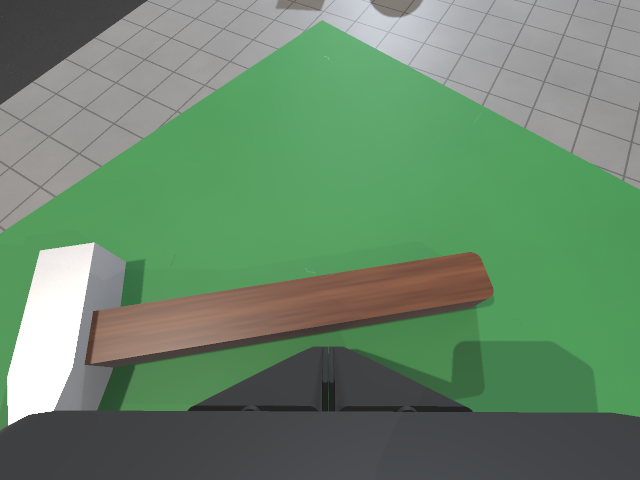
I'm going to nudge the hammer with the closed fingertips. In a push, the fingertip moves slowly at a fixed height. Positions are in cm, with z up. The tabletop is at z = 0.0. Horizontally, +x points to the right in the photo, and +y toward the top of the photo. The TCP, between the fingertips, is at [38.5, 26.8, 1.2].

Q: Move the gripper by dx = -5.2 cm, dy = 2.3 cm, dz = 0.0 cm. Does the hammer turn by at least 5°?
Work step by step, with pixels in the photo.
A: The push goes from [328, 359] to [207, 303].
In the photo, it goes mostly left.
The center of mass is at [96, 332].
The push's line passes above the center of mass.
Pushing left, above the center of mass, turns it counterclockwise.
Answer: Yes

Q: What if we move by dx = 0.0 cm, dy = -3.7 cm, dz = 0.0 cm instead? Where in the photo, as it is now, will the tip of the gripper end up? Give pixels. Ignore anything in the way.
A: [329, 472]

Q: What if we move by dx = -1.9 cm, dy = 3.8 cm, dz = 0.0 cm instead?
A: [284, 270]

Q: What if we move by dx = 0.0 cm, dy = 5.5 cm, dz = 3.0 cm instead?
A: [326, 203]
